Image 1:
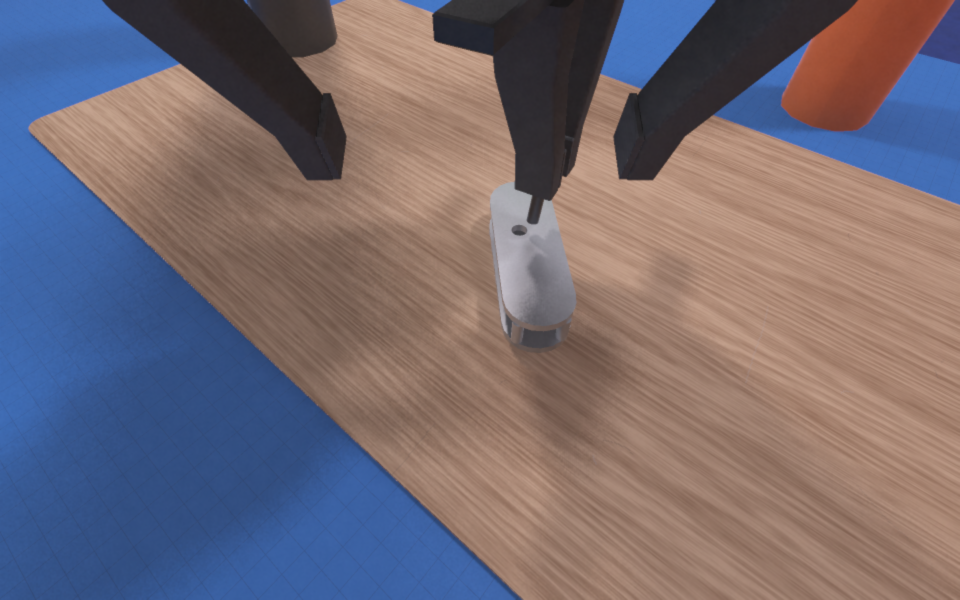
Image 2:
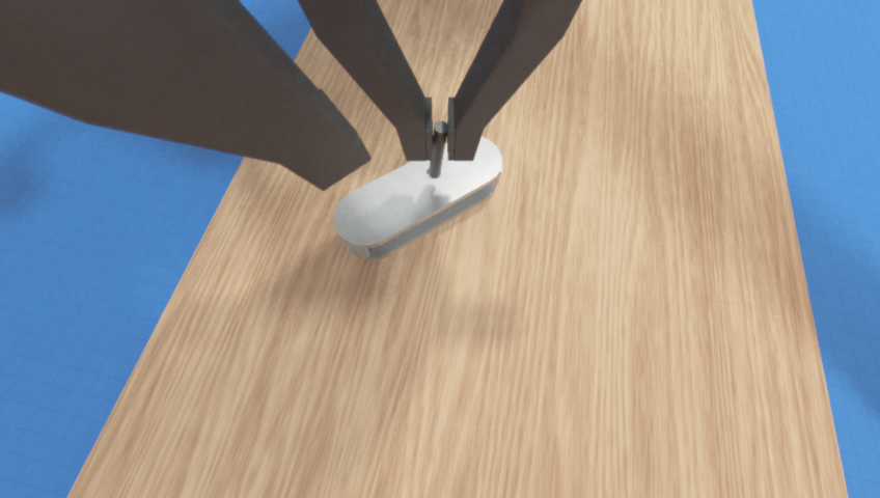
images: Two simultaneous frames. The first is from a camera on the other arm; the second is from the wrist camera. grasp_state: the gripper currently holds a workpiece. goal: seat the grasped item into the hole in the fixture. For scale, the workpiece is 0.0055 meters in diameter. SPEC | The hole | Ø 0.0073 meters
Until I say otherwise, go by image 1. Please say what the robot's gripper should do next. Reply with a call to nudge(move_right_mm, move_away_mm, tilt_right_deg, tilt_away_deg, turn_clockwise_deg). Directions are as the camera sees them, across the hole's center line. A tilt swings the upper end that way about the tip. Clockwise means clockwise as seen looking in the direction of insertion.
nudge(-5.4, 1.6, -5, -4, 0)
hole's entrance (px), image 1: x=519, y=230
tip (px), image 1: x=532, y=220
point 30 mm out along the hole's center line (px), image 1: x=524, y=176
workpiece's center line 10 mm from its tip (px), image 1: x=537, y=202
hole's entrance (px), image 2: x=433, y=172
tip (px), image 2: x=434, y=173
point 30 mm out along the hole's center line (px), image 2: x=432, y=130
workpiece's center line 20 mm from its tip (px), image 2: x=438, y=147
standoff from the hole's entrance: 8 mm
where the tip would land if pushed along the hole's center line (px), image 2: x=434, y=182
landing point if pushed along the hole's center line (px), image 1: x=531, y=233
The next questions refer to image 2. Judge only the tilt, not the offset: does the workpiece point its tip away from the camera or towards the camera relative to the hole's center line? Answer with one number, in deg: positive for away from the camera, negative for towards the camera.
4
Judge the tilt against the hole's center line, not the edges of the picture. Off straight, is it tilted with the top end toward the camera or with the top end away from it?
Top toward
